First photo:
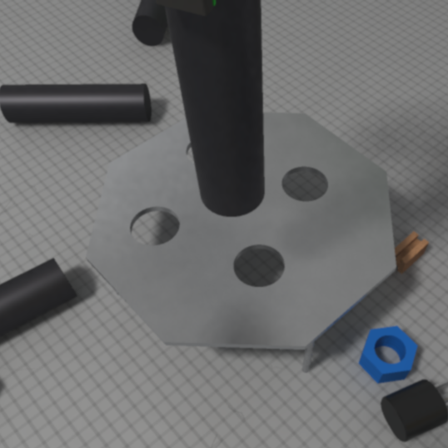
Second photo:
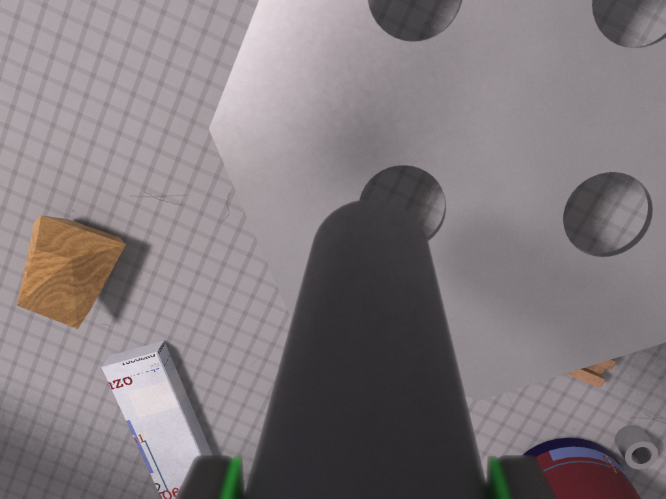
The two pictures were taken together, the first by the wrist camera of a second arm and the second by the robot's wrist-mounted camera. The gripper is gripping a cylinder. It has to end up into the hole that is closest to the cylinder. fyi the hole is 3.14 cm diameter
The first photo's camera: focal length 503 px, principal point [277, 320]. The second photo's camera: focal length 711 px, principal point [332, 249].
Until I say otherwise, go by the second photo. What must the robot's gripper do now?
Shift the cylinder 13.0 mm right and 6.7 mm down in the image. Then guide it straight in.
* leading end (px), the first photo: [232, 191]
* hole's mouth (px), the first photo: [259, 265]
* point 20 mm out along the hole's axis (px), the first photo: [258, 245]
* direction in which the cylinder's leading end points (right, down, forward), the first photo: [-0.01, 0.46, 0.89]
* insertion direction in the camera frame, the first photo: [-0.02, 0.48, 0.88]
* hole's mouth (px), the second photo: [402, 208]
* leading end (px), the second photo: [370, 256]
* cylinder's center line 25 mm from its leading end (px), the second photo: [369, 292]
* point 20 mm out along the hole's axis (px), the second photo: [406, 223]
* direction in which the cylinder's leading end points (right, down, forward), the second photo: [0.05, -0.31, 0.95]
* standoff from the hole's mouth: 74.5 mm
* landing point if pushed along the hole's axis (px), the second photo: [366, 189]
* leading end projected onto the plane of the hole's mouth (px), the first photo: [240, 278]
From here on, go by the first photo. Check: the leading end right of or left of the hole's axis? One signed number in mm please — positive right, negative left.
-11.9
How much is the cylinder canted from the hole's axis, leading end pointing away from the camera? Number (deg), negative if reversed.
1
